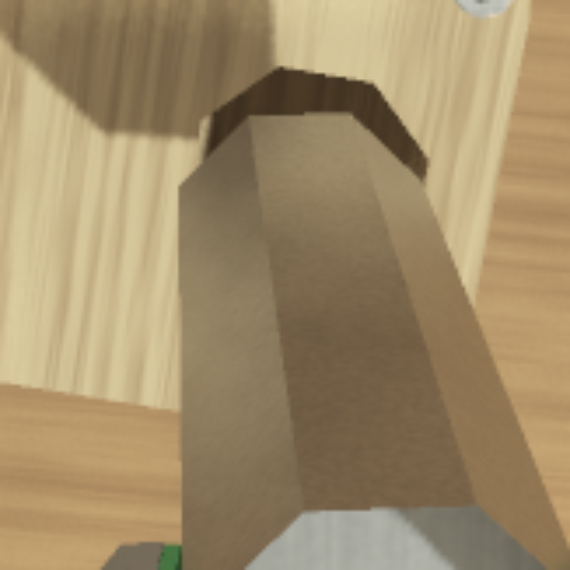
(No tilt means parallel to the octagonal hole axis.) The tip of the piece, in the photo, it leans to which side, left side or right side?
left
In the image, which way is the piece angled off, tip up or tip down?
Tip up
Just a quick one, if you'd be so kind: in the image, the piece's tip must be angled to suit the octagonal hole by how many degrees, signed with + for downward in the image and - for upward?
+2°
